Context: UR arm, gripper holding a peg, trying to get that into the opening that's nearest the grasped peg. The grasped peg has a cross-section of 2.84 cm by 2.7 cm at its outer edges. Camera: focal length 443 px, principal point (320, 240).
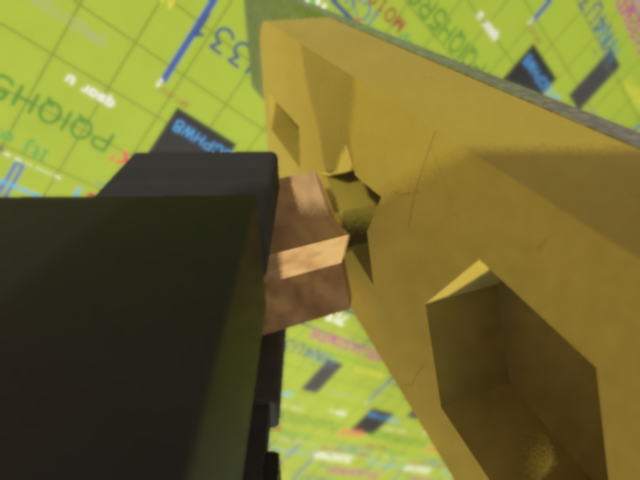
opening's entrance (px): (347, 208)
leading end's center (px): (331, 240)
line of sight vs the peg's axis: 74°
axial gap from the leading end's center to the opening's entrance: 0.4 cm
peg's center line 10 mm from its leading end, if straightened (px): (285, 249)
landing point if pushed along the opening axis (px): (350, 236)
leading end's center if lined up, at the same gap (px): (328, 211)
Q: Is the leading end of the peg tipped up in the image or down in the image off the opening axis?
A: up
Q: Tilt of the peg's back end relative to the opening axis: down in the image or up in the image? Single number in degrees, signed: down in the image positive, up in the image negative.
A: 2
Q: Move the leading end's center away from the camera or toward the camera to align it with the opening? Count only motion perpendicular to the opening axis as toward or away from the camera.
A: toward
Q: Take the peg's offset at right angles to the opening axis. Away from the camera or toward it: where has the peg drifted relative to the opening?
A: Away from it
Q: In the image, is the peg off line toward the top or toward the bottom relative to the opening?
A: Toward the bottom
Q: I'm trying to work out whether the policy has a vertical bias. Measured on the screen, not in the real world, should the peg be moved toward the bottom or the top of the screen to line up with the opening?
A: Top
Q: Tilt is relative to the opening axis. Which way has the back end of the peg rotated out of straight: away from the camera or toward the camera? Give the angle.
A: Away from the camera, 2°
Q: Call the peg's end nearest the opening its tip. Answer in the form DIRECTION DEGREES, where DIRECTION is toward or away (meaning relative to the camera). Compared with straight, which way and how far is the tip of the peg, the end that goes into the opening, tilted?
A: toward 2
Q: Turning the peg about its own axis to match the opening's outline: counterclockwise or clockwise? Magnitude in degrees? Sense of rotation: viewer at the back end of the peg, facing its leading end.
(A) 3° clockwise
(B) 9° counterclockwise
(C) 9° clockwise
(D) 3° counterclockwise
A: A
